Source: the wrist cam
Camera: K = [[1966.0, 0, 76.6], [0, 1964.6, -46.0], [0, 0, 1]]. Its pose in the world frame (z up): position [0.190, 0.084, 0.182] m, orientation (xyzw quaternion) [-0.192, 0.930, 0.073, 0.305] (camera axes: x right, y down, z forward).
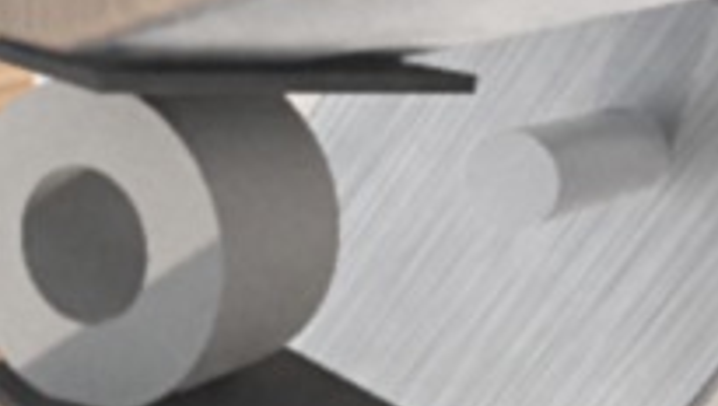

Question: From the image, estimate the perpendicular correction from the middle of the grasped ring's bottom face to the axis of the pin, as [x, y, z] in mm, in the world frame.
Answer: [-1.9, 2.4, 0.0]
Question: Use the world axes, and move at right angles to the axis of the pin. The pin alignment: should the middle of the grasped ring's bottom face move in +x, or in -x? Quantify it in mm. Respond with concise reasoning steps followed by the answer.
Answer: Move down in the image ≈ 3.1 mm, along [-0.64, 0.77, 0.00]
Move away from the camera ≈ 0.1 mm, along [0.77, 0.64, 0.00]
x: 3.1 × -0.64 + 0.1 × 0.77 = -1.9 mm
Answer: -x, 1.9 mm
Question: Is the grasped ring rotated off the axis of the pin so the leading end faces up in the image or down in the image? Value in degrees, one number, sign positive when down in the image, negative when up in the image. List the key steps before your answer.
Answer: Leading end at (209, 209)
10 mm back along its center line: (115, 235)
If it were straight, that would be at (118, 230)
The difference has a component of 4.8 px down in the image
At about 16.84 px/mm, that's 4.8 / 16.84 = 0.3 mm
Its rear end leans asin(0.3 / 10) = 2° that way, so its leading end points up in the image
Answer: -2
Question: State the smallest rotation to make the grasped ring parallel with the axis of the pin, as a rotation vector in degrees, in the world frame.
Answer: [3, 0, 0]
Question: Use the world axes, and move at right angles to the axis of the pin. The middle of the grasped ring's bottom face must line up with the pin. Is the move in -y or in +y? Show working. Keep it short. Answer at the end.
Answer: Move down in the image ≈ 3.1 mm, along [-0.64, 0.77, 0.00]
Move away from the camera ≈ 0.1 mm, along [0.77, 0.64, 0.00]
y: 3.1 × 0.77 + 0.1 × 0.64 = 2.5 mm
Answer: +y
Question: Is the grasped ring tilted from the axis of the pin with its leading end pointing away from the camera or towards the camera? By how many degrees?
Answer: towards, 2°
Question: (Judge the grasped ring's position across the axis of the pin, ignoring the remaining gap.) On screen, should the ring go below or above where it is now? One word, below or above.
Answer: below
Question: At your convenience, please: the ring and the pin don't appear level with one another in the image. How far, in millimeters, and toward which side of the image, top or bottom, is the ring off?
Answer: Toward the top, 3.1 mm
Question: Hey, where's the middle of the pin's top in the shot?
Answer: (511, 180)
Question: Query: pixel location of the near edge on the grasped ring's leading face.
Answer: (335, 177)
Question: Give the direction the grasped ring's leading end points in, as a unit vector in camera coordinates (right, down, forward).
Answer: [0.61, -0.06, 0.79]
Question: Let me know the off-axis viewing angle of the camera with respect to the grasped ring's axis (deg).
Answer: 36°
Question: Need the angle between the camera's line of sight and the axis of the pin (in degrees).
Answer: 25°
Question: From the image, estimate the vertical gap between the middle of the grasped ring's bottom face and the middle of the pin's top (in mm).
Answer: 44.5 mm
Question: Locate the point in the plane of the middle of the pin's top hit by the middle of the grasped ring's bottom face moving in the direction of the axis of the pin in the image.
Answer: (502, 143)
